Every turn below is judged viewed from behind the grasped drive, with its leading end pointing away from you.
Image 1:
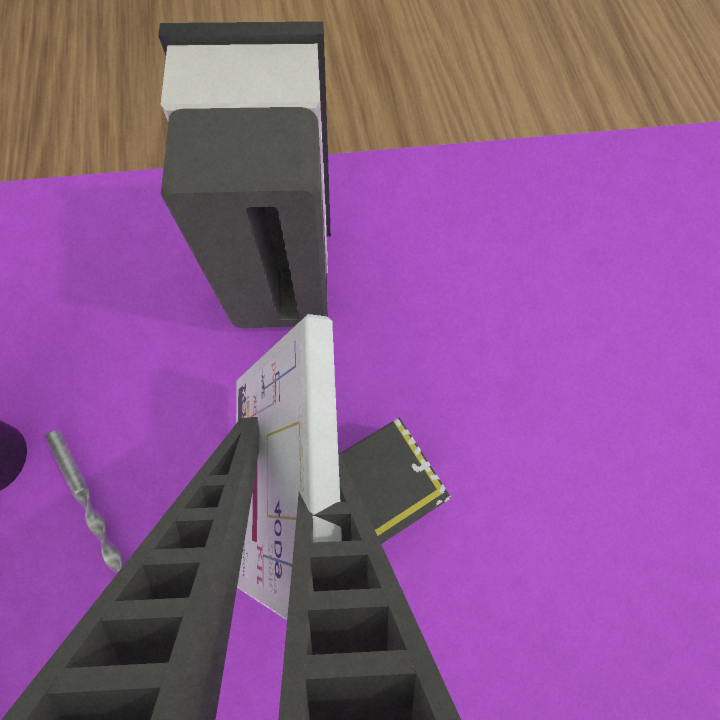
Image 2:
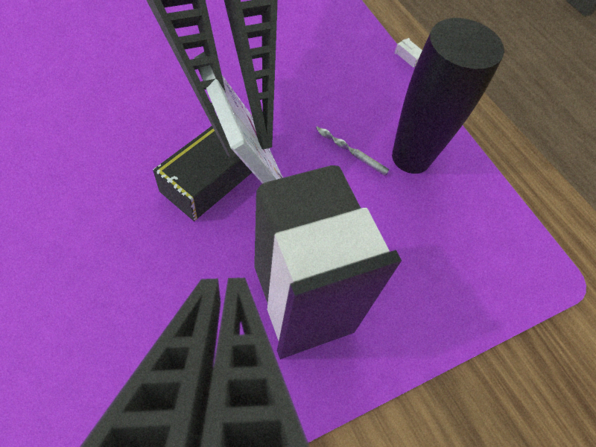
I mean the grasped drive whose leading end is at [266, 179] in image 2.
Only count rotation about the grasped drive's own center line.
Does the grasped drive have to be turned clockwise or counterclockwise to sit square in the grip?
Counterclockwise
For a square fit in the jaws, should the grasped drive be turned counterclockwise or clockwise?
Counterclockwise
